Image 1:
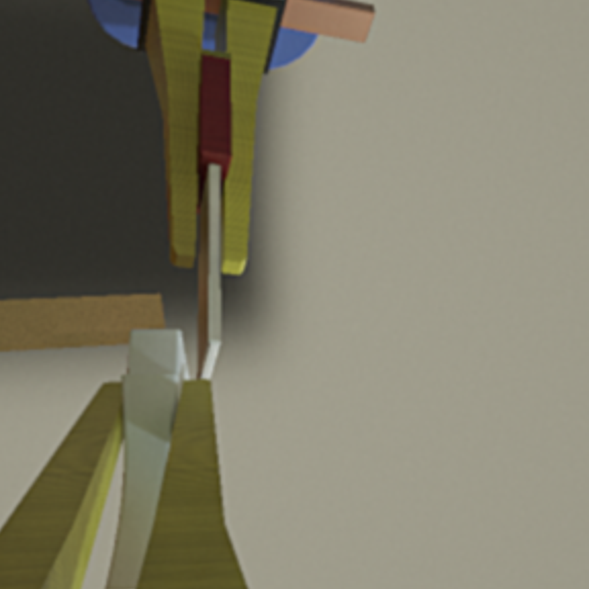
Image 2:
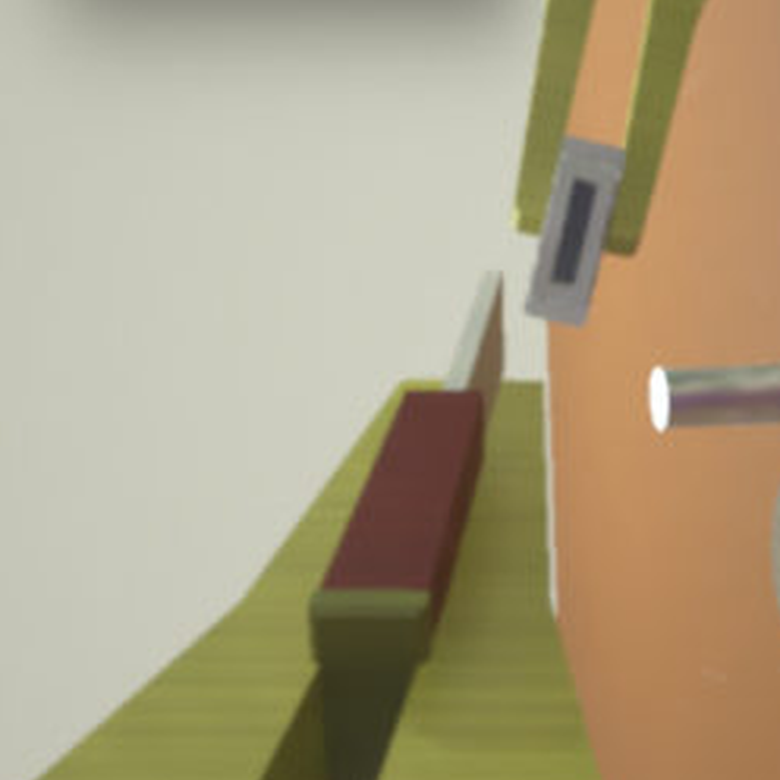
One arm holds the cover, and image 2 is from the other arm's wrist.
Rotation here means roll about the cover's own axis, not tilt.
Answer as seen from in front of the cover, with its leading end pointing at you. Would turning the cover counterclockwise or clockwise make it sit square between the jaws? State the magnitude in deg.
counterclockwise, 0.2°

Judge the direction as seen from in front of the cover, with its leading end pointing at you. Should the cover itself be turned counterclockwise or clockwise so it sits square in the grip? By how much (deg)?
counterclockwise, 0.2°
